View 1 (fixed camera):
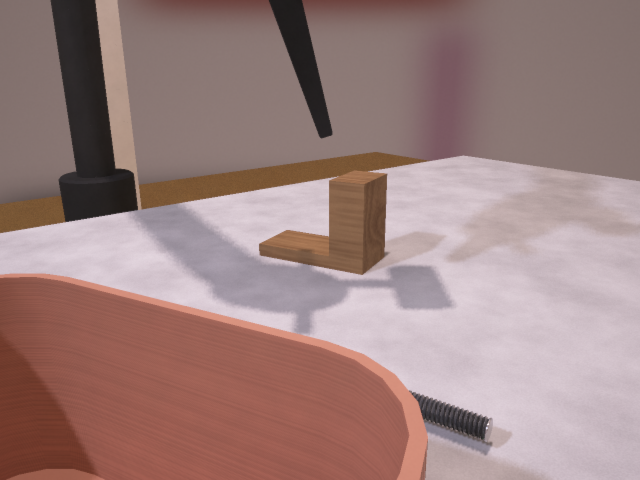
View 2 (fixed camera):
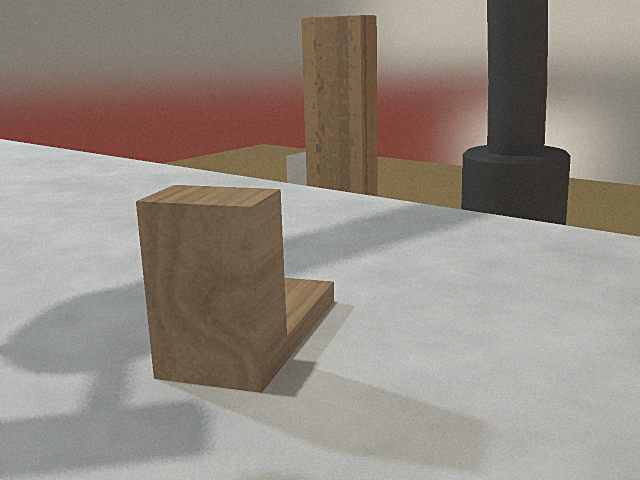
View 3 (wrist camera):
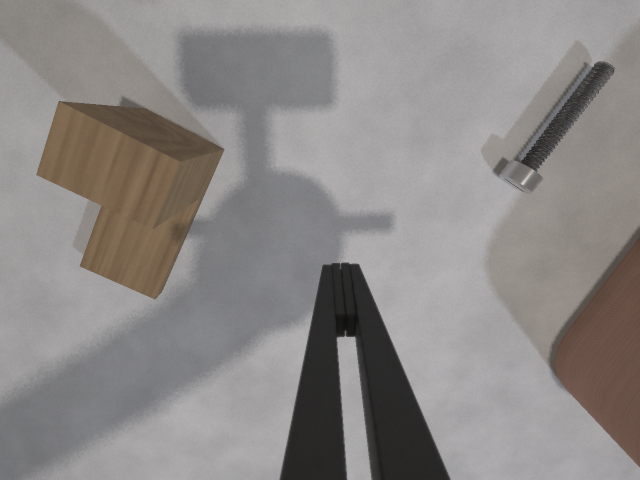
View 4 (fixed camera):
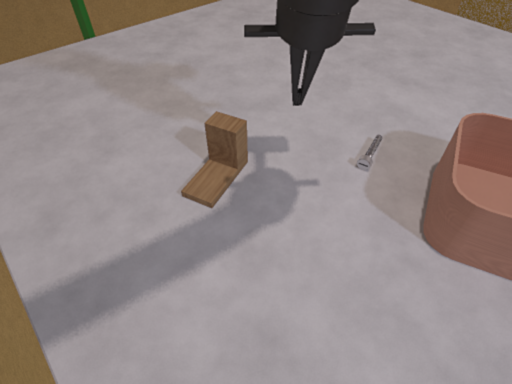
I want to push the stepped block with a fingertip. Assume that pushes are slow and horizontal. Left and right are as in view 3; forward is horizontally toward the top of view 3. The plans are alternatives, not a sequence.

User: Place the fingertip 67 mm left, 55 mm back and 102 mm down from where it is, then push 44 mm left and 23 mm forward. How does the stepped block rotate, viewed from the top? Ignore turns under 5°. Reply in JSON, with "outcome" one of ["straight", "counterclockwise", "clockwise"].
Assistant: {"outcome": "clockwise"}

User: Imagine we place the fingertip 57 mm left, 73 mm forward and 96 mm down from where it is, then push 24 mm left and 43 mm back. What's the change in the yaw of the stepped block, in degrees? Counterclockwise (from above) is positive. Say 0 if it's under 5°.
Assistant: 0

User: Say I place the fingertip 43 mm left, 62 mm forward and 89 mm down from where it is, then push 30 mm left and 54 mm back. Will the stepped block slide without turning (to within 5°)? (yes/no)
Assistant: no

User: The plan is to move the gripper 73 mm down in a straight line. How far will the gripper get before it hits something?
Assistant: All the way
